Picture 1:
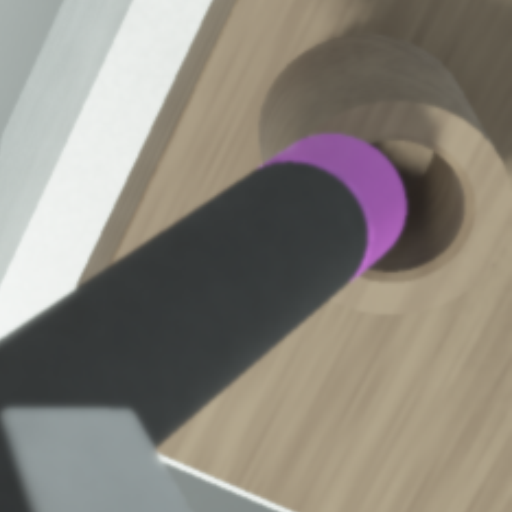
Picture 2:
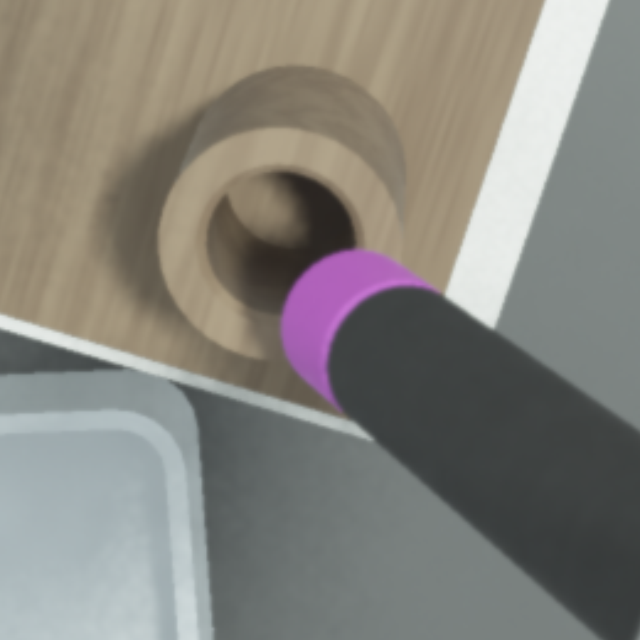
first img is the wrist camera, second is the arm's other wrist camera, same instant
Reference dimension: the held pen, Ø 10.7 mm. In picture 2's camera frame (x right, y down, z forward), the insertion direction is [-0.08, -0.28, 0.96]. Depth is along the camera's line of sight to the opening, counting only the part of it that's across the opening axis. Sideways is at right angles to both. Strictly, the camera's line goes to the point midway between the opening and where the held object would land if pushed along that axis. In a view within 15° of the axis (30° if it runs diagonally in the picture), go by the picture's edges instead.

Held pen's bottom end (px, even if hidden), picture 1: [338, 198]
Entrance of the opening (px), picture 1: [392, 209]
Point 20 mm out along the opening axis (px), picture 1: [422, 288]
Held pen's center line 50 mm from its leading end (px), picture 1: [91, 384]
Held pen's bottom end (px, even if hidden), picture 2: [348, 318]
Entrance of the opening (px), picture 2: [280, 246]
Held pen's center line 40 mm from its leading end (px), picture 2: [575, 496]
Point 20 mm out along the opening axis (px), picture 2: [263, 321]
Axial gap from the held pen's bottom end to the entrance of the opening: 9 mm
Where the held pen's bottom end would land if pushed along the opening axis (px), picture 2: [352, 285]
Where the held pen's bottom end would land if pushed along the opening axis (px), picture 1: [328, 166]
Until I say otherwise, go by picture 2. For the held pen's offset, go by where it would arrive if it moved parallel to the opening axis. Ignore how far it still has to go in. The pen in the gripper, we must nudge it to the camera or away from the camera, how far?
To the camera, 2 mm.
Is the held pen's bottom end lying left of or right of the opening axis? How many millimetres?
Right, 6 mm
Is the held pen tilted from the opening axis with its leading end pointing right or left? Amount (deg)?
Left, 21°
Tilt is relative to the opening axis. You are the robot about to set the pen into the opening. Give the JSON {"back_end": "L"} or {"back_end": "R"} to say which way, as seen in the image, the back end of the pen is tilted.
{"back_end": "R"}
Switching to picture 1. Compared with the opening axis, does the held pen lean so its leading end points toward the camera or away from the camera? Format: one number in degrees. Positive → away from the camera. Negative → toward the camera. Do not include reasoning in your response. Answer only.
9
